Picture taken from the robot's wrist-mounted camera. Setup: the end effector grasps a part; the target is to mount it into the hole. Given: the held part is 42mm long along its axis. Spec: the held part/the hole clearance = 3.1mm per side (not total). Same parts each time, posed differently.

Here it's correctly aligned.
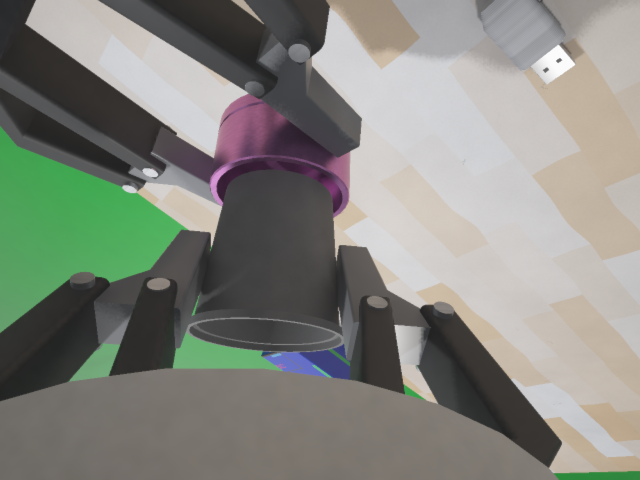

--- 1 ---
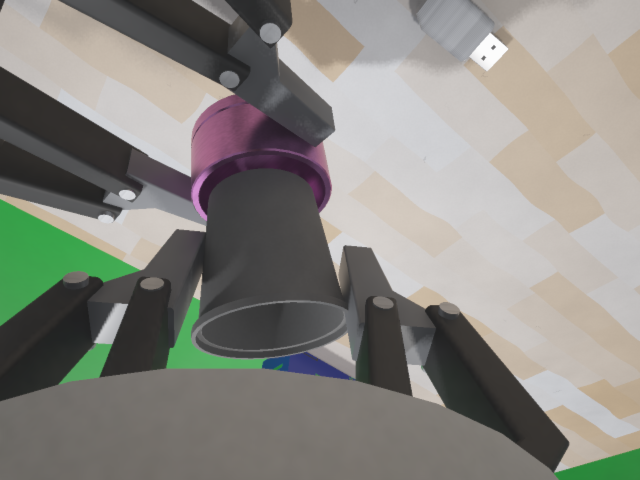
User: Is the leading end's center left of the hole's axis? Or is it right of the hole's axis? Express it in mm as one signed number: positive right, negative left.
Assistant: -0.5
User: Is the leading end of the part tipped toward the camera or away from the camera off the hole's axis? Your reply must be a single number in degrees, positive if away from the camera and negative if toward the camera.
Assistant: 0
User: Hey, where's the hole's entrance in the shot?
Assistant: (263, 198)
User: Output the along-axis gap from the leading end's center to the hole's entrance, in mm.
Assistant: 0.2 mm

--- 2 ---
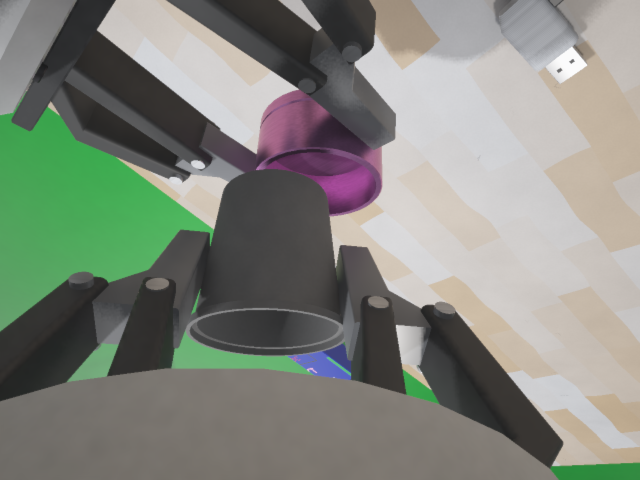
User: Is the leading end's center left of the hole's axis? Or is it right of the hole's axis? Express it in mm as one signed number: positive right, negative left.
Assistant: -13.2
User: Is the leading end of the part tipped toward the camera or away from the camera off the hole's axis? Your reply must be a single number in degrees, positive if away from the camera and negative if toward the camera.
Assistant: 5
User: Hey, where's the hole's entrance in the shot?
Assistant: (317, 187)
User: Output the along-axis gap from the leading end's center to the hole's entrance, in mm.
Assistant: 9.9 mm

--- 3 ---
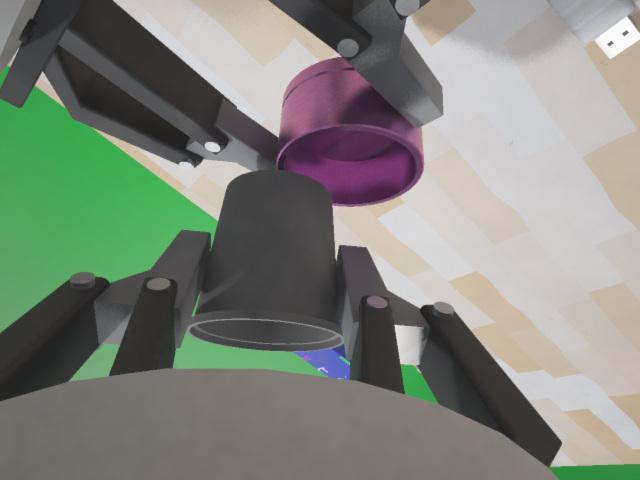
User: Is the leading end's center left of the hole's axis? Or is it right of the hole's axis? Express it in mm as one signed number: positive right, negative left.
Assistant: -20.4
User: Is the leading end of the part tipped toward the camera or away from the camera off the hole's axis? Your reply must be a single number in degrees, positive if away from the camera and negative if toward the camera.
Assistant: 0
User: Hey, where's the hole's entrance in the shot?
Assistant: (349, 172)
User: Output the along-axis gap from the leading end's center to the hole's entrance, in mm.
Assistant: 4.8 mm

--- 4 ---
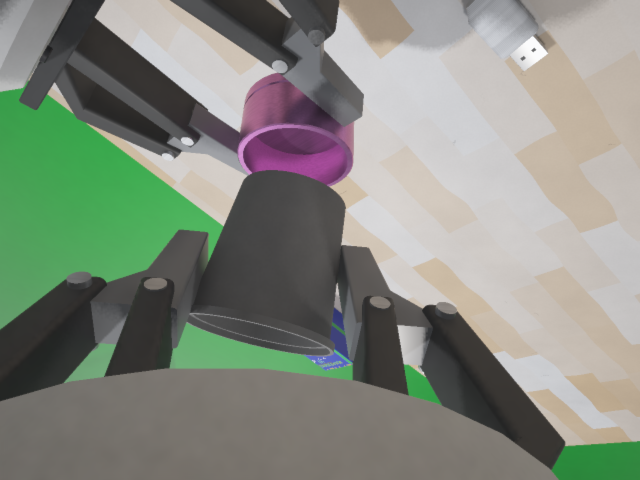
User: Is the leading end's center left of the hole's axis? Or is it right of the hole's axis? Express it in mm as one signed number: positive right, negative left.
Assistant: 0.4
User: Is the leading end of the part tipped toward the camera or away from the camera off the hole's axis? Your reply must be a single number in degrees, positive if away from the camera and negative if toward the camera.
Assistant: -3
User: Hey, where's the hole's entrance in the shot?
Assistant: (295, 161)
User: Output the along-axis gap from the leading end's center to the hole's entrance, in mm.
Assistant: 26.3 mm

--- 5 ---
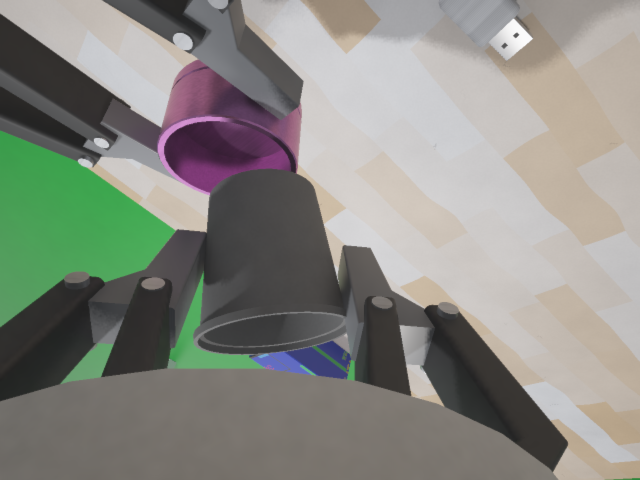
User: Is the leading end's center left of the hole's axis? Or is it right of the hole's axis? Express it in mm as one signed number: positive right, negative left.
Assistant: 11.9
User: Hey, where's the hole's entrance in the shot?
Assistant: (228, 164)
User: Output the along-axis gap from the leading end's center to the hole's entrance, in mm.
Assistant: 9.9 mm

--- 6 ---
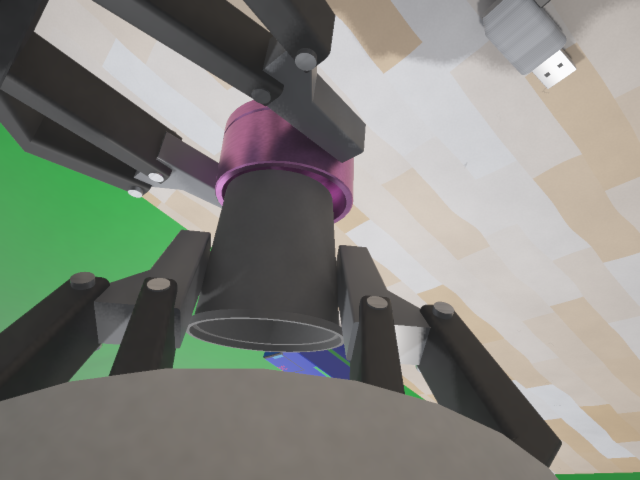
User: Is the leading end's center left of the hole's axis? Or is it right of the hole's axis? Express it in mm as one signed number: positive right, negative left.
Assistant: -1.5
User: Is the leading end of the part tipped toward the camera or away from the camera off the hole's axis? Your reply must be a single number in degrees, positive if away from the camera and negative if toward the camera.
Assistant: 0
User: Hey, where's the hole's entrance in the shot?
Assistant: (284, 201)
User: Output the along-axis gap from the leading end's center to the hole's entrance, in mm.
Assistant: 0.2 mm

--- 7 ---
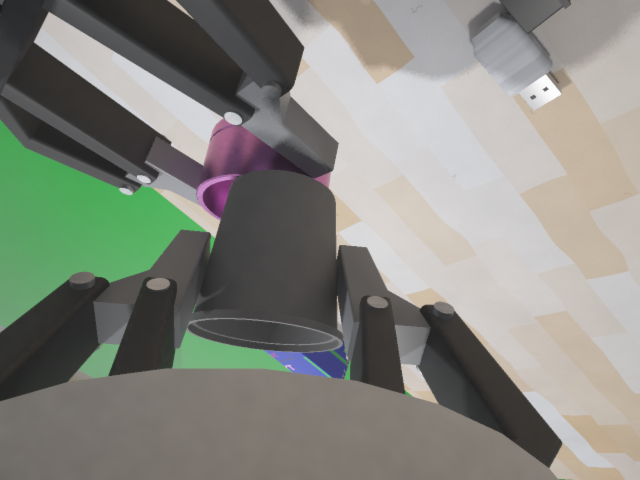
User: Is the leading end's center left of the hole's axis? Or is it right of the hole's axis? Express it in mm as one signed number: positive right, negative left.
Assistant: 6.1
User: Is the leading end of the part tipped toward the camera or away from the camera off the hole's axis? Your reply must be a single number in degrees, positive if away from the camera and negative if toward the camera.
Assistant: 1
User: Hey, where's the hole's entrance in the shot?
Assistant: (261, 209)
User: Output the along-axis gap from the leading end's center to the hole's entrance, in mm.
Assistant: 0.8 mm
